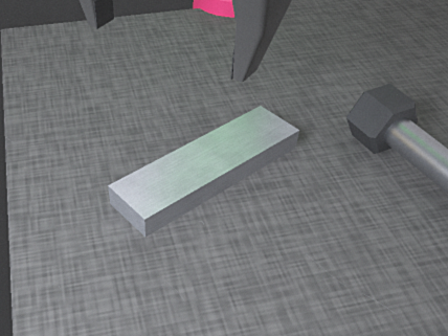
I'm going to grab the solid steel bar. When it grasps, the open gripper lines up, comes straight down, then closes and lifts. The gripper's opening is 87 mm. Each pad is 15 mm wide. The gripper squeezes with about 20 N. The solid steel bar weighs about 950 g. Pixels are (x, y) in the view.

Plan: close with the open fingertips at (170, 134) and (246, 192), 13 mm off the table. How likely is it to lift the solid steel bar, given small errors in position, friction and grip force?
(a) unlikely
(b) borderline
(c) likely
c
